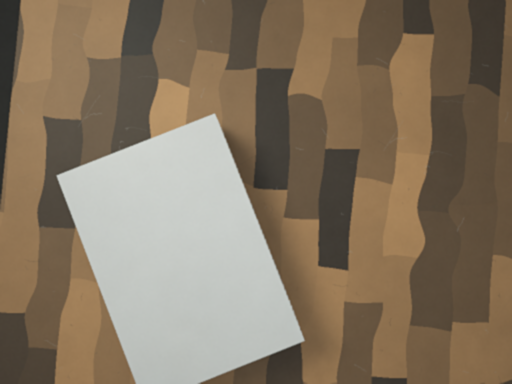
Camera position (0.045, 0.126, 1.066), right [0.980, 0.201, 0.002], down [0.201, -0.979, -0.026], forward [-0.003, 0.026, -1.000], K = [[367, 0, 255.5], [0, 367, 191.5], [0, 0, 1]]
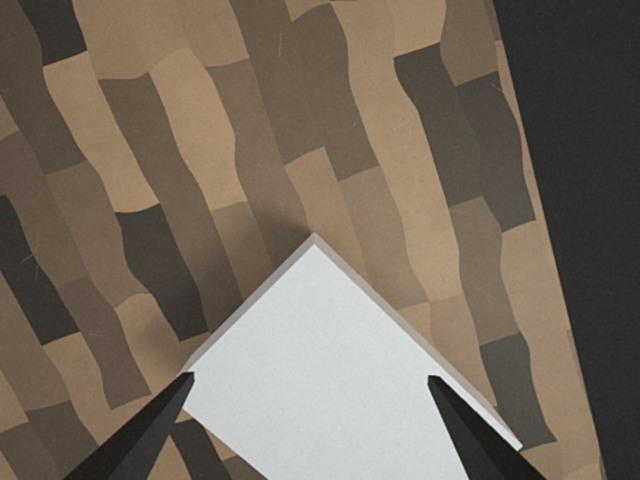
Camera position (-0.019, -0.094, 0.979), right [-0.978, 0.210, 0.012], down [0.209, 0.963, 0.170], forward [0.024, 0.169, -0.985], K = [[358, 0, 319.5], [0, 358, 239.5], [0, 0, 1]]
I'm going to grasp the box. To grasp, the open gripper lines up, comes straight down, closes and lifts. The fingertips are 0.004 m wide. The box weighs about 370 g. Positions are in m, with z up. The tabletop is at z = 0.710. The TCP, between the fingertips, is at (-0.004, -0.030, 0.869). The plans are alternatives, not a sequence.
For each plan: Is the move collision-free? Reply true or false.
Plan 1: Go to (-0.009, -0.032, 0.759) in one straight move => true
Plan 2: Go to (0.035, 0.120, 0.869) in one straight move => true
